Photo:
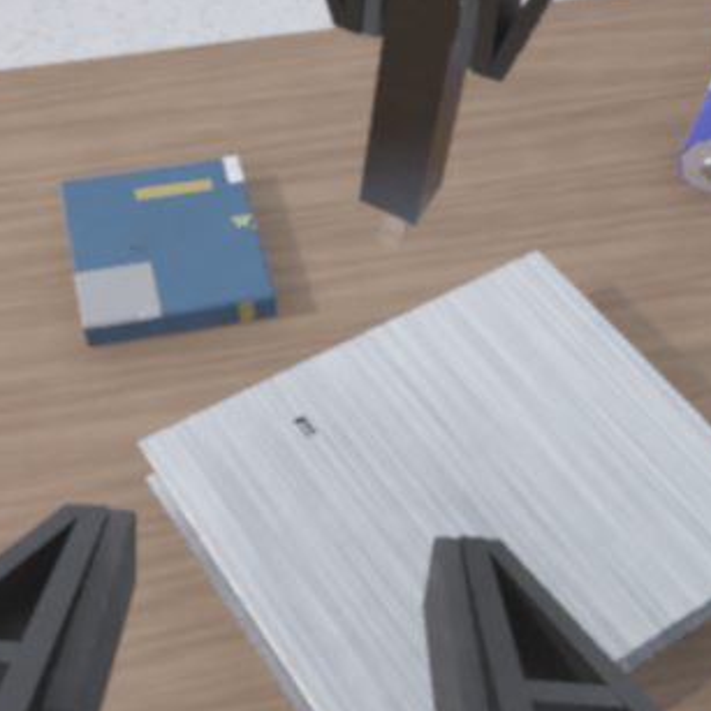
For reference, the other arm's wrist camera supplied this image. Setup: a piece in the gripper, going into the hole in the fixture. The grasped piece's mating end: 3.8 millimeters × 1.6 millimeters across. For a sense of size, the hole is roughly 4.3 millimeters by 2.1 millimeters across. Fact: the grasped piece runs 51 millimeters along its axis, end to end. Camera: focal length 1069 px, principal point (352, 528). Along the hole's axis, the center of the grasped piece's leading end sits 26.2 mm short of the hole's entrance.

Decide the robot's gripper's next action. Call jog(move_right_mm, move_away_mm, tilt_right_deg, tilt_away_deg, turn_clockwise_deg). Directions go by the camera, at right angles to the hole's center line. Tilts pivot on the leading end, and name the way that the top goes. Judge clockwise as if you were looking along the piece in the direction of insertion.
jog(-12.6, -17.1, -3, 5, 31)

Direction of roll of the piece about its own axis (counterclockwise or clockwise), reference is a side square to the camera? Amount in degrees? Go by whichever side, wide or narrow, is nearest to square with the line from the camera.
Hard to tell from this view: somewhere between 26 degrees clockwise and 4 degrees counterclockwise. I'd look again from closer, or from another side.

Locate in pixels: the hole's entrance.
(305, 426)

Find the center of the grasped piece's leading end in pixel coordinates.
(391, 243)

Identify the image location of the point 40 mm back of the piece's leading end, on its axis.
(430, 25)

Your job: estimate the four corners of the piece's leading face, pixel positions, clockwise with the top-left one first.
(382, 235), (404, 244), (400, 251), (378, 242)

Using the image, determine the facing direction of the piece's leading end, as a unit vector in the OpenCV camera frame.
[-0.09, 0.43, 0.90]

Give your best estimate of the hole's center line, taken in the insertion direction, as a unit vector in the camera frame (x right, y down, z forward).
[-0.04, 0.50, 0.86]

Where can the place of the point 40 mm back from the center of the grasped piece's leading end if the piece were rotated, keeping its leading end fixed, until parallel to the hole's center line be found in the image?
(413, 7)

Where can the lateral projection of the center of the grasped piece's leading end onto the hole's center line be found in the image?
(304, 323)
